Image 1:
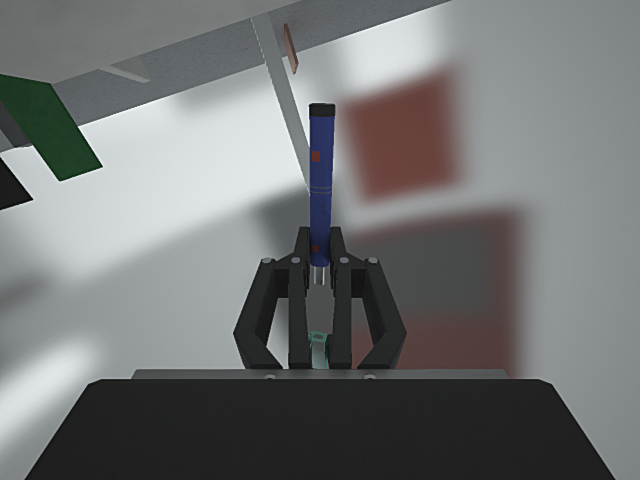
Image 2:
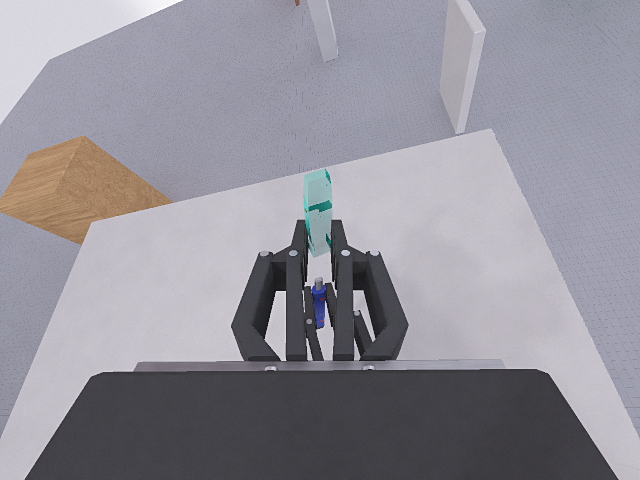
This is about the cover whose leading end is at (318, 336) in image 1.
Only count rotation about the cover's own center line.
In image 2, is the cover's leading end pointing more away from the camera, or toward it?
Away
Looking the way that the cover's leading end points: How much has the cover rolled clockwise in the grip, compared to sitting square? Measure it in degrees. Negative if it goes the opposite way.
-24
